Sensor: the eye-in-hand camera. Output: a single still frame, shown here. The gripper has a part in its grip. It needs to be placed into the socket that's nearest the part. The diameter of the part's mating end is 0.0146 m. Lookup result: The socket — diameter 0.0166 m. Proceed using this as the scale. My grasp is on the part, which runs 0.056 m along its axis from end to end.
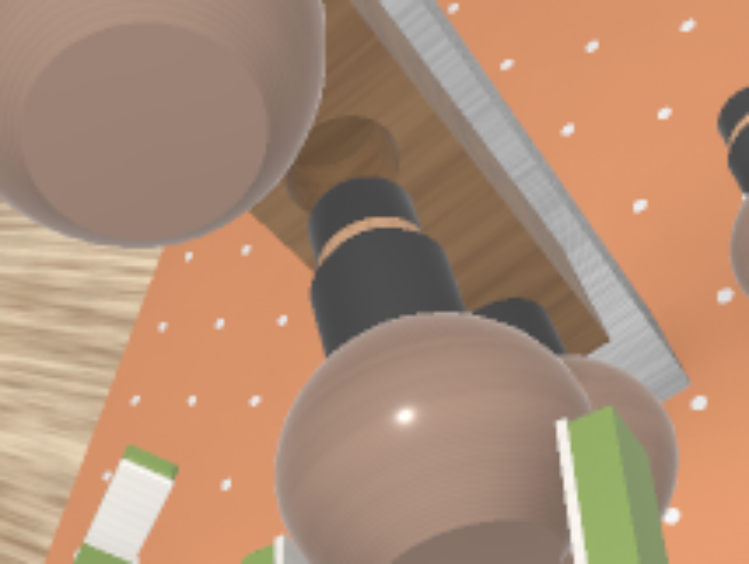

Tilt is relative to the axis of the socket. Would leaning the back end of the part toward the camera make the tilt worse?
No
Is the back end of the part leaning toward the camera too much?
No
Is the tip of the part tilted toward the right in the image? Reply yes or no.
yes
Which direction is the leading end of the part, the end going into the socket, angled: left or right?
right
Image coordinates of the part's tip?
[359, 217]
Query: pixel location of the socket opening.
[342, 169]
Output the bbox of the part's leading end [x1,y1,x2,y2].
[309, 176, 409, 256]
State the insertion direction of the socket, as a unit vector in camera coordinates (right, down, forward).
[-0.23, -0.80, 0.56]
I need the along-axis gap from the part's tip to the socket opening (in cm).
1.10 cm
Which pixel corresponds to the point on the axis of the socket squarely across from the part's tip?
[361, 219]
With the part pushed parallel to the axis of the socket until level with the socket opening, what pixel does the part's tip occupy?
[341, 168]
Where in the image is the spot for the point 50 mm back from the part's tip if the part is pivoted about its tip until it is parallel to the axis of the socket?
[468, 507]
